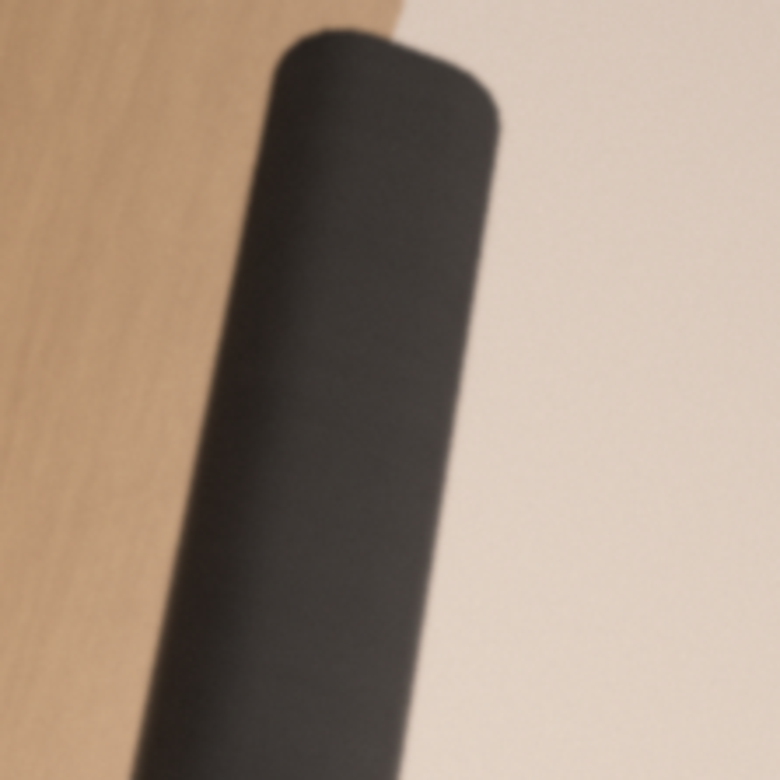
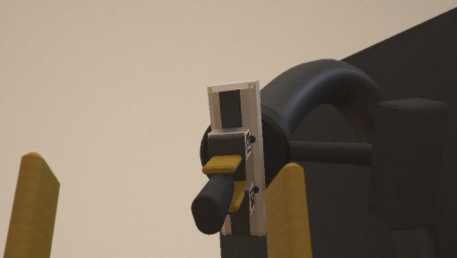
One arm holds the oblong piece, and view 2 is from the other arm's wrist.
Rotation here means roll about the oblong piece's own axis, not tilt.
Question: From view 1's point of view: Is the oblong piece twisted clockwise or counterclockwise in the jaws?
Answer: Clockwise
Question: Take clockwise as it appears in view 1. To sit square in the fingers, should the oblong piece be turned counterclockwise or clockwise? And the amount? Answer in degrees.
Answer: 13° counterclockwise
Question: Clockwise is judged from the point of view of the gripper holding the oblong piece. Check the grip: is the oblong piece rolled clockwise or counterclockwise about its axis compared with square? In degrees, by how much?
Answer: 13° clockwise
